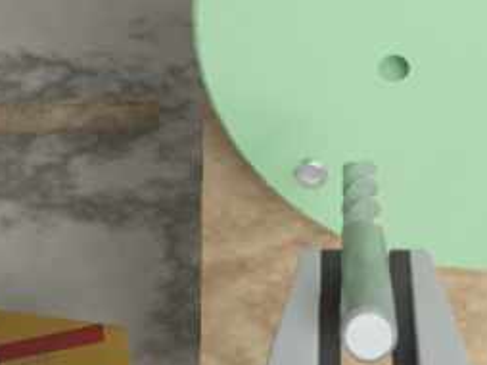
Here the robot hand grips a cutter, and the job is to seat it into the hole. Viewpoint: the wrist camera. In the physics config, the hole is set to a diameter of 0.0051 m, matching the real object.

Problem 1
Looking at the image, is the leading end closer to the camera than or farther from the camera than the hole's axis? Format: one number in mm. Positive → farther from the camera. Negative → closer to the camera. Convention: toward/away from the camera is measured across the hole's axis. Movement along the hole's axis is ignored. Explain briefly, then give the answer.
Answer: Leading end at (359, 169), hole at (393, 68)
Gap along the axis ≈ 29.3 mm
Pushed straight in, it lands at (357, 55)
Its miss has a component of 14.3 px closer to the camera
Scale that way ≈ 5.47 px/mm
Offset = 14.3 / 5.47 = 2.6 mm
=> -2.6

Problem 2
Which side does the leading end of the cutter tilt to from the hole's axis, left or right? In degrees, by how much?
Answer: left, 1°

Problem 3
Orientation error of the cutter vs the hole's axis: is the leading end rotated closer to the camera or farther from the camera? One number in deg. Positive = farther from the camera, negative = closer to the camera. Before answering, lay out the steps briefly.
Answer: If it were straight, the cutter would be seen about 36° from end-on
It's seen about 11° from end-on
Its back end leans 36 - 11 = 25° closer to the camera, so its leading end points farther from the camera
=> +25

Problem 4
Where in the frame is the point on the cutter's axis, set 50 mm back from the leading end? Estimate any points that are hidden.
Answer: (364, 266)

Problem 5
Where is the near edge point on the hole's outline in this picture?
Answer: (393, 54)

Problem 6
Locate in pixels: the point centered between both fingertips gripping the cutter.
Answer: (365, 263)

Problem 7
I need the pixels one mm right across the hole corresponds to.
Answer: 6.4

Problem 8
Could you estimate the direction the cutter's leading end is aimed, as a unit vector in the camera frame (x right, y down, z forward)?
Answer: [0.00, -0.01, 1.00]

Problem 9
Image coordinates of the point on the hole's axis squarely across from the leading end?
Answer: (400, 183)
